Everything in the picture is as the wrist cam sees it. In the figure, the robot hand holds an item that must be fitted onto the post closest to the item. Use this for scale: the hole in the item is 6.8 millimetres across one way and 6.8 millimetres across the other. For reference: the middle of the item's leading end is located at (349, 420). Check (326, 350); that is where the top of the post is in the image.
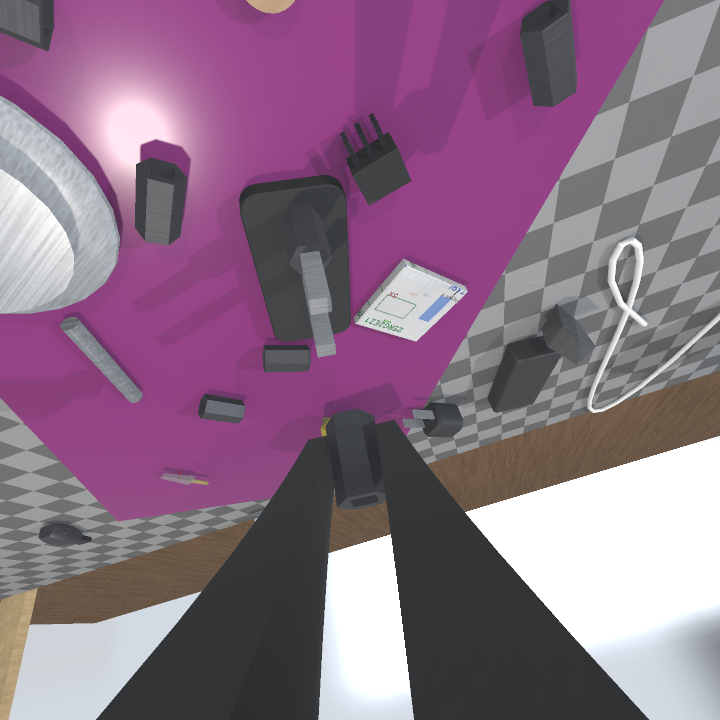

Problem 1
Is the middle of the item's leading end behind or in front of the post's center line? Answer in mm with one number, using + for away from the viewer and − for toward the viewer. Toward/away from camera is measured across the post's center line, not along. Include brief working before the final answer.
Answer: Leading end at (349, 420), post at (326, 350)
Gap along the axis ≈ 30.0 mm
Pushed straight on, it lands at (330, 338)
Its miss has a component of 10.9 px toward the viewer
Scale that way ≈ 1.89 px/mm
Offset = 10.9 / 1.89 = 5.8 mm
Answer: -5.8

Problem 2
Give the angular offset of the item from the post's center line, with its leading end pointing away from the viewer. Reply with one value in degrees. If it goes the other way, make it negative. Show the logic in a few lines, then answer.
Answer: If it were straight, the item would be seen about 63° from end-on
It's seen about 64° from end-on
Its back end leans 64 - 63 = 1° away from the viewer, so its leading end points toward the viewer
Answer: -1

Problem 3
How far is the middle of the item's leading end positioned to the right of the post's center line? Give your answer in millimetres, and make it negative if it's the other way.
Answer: 2.2

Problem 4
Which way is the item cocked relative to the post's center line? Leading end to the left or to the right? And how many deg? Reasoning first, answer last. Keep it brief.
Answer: Leading end at (349, 420)
20 mm back along its center line: (362, 491)
If it were straight, that would be at (365, 490)
The difference has a component of 3.1 px to the left
At about 4.01 px/mm, that's 3.1 / 4.01 = 0.8 mm
Its back end leans asin(0.8 / 20) = 2° that way, so its leading end points to the right
Answer: 2 degrees right

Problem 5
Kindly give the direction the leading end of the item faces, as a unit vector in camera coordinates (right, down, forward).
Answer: [-0.17, -0.80, 0.57]

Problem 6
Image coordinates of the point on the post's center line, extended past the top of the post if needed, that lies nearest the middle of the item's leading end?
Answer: (343, 430)
